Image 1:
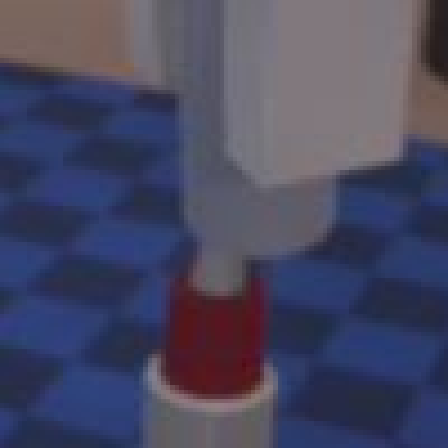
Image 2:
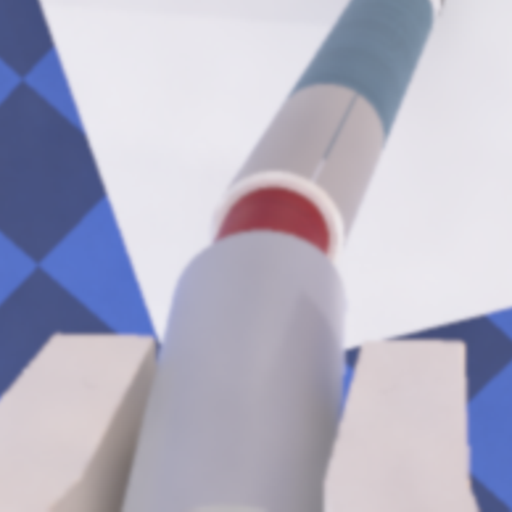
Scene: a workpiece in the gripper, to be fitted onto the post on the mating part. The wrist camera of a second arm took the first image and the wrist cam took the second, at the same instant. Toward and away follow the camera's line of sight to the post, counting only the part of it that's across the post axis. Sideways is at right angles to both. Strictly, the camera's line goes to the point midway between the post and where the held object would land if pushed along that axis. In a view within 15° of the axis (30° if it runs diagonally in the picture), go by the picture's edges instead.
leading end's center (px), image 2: (260, 302)
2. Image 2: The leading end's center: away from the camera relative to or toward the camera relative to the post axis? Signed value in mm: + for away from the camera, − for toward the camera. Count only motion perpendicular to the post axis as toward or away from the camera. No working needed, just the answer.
-4.0
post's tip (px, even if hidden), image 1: (222, 220)
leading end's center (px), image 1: (259, 214)
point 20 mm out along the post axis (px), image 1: (234, 50)
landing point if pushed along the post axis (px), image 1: (258, 229)
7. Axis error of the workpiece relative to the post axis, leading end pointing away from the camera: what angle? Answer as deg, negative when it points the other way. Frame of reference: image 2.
-5
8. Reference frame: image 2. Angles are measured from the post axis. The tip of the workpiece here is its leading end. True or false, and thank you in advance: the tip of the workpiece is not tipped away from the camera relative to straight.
True
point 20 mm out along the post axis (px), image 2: (172, 435)
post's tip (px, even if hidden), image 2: (232, 321)
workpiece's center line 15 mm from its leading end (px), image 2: (246, 407)
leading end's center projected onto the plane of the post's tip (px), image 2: (264, 294)
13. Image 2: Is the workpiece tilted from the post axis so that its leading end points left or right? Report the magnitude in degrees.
left, 11 deg
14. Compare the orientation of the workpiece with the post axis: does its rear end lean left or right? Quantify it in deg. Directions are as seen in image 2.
right, 11 deg
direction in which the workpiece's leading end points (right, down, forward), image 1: [0.05, 0.83, 0.55]
